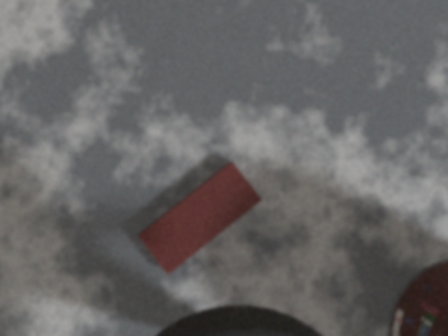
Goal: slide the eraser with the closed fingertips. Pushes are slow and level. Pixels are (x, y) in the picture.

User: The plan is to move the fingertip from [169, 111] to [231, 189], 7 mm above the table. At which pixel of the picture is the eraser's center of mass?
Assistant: [199, 216]

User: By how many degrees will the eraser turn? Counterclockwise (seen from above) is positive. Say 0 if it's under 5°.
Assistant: -23
